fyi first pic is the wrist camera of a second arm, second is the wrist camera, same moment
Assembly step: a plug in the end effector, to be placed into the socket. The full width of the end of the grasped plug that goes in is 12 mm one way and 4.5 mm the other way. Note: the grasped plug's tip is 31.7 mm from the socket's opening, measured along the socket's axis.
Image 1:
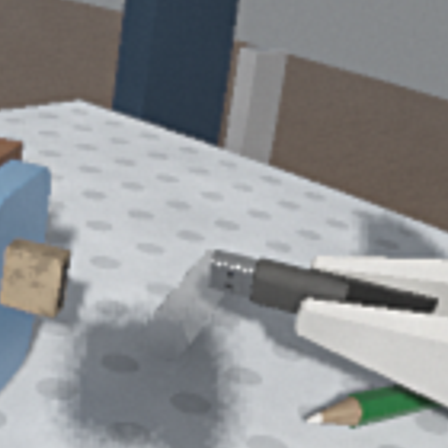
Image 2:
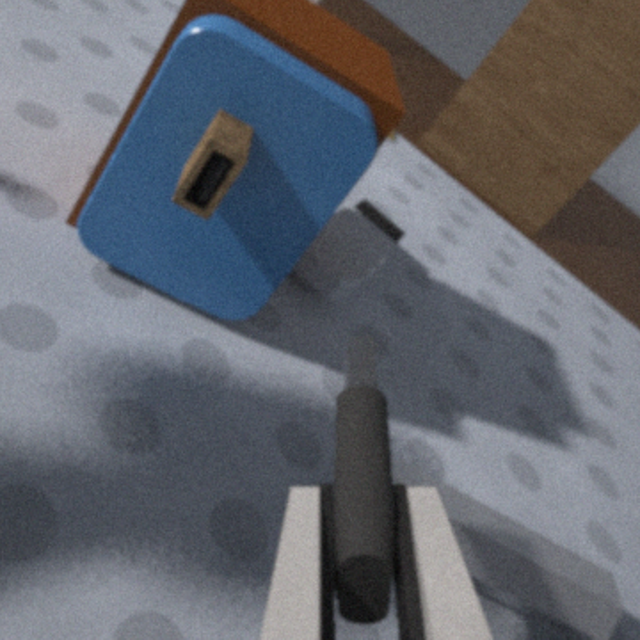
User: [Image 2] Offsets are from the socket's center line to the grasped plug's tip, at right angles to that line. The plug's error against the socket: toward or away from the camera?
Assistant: Away
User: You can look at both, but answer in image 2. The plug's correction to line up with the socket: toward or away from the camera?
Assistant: Toward
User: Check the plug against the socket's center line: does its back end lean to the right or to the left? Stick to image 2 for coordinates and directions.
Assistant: left
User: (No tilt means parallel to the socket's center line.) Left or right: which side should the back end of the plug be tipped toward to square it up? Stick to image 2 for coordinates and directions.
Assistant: Right
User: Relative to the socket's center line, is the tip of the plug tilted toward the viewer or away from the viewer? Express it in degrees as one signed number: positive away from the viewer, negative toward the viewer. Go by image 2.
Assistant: 1
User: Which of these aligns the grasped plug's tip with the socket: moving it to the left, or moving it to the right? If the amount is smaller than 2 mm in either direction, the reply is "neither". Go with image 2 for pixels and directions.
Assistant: left
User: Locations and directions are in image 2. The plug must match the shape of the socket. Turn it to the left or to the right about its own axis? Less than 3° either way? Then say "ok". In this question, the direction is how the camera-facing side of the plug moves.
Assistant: right
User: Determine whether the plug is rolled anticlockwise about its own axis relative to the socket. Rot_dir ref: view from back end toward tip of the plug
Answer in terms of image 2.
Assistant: yes
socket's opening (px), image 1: [63, 284]
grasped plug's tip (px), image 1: [211, 268]
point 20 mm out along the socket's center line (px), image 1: [141, 305]
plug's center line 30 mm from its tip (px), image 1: [320, 296]
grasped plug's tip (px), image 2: [359, 366]
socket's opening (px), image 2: [208, 180]
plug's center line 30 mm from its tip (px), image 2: [363, 537]
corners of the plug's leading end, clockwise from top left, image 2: [345, 335], [375, 336], [372, 395], [344, 394]
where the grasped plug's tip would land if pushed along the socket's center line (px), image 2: [351, 254]
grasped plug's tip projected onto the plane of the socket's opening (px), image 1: [98, 240]
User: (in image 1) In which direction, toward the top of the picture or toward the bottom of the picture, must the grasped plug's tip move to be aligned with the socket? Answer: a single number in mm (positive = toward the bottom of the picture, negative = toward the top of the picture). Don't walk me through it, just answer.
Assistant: 13.0
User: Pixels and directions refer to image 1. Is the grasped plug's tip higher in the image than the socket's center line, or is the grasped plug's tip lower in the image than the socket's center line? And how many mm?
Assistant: higher, 13.0 mm
